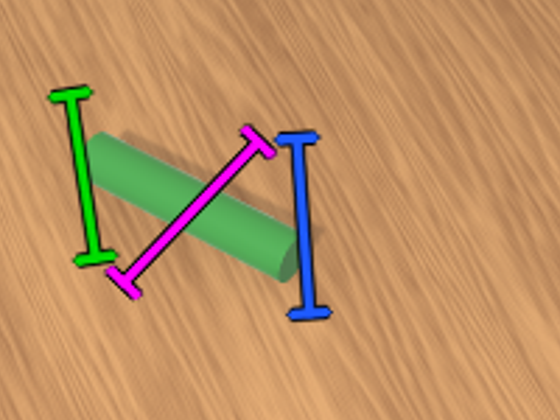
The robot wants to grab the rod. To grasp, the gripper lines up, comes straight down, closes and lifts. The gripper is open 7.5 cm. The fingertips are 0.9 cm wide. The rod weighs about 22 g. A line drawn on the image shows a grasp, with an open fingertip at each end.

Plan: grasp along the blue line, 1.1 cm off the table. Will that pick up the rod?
No
